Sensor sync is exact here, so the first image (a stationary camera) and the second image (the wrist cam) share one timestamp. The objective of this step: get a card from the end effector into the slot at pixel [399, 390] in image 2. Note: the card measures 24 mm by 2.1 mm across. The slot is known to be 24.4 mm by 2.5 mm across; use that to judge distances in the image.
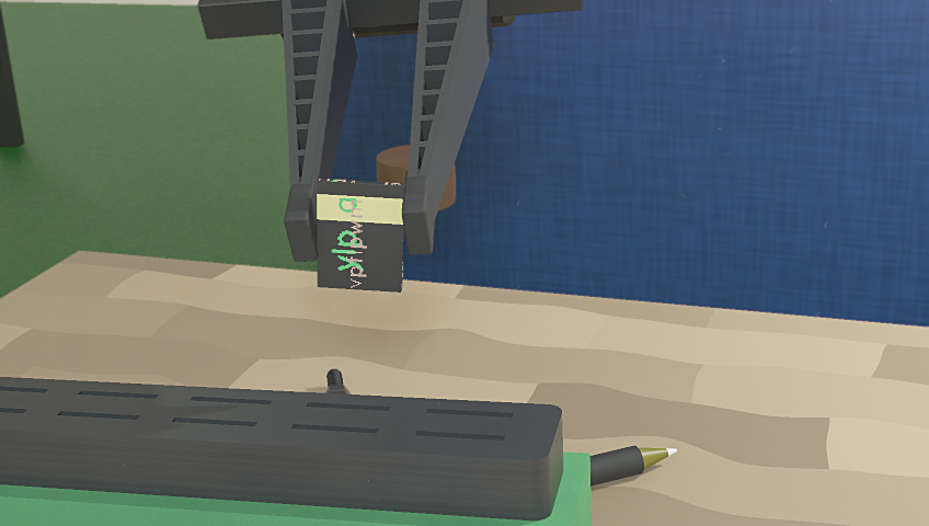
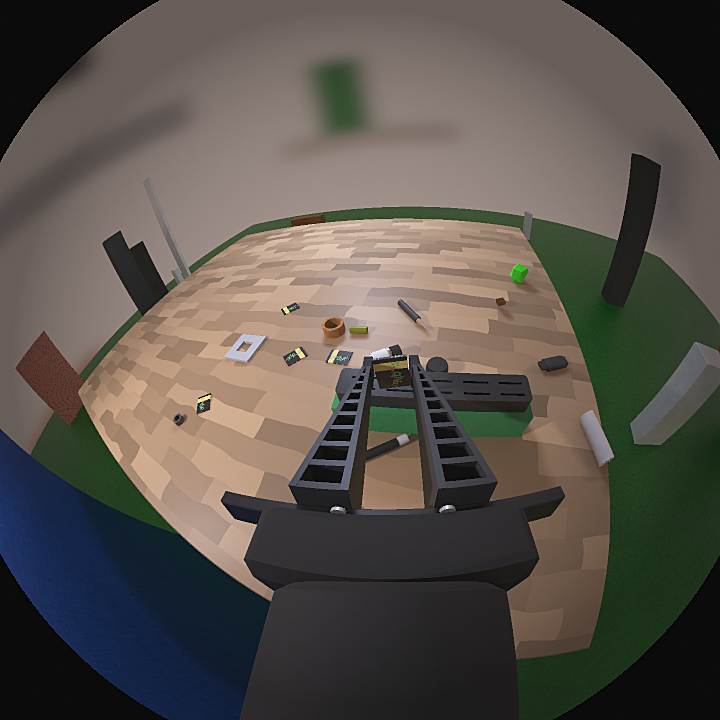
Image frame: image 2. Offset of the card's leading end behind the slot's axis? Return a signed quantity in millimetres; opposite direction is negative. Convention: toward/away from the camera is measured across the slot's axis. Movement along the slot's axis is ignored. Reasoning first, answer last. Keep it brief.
Image 2: bottom at (395, 386), slot at (399, 390)
Image 1: bottom at (359, 288), slot at (347, 406)
Let g be the gap along the axis, d the offset away from image 2's camera, and s the offset to the right in image 2
s ≈ -3.5 mm
In image 2 it looks 3.3 mm out along the axis: 0.6 g + 0.8 d + 0.01 s = 3.3
In image 1 it looks 32.8 mm out along the axis: 0.89 g - 0.45 d + 0.08 s = 32.8
Solving: g = 28.5 mm, d = -17.2 mm
Answer: -17.2

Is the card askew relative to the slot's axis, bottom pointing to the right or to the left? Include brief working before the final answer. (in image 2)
Bottom at (395, 386)
30 mm back along its center line: (389, 359)
If it were straight, that would be at (393, 359)
The difference has a component of 4.0 px to the left
At about 1.47 px/mm, that's 4.0 / 1.47 = 2.7 mm
Its upper end leans asin(2.7 / 30) = 5° that way, so its bottom points to the right
Answer: right

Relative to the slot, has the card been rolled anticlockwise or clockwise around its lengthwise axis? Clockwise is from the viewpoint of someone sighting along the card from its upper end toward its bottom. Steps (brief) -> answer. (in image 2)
Across its bottom, its midline runs from (380, 388) to (410, 384)
Matched to the slot, that would run from (380, 386) to (410, 386)
So it's rolled about 8° anticlockwise
Answer: anticlockwise
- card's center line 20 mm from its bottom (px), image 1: (360, 222)
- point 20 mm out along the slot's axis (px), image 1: (341, 341)
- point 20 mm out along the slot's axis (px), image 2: (399, 376)
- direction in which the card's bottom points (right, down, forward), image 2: [0.24, 0.69, 0.68]
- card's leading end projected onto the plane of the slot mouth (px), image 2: (396, 406)
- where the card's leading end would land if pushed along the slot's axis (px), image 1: (367, 378)
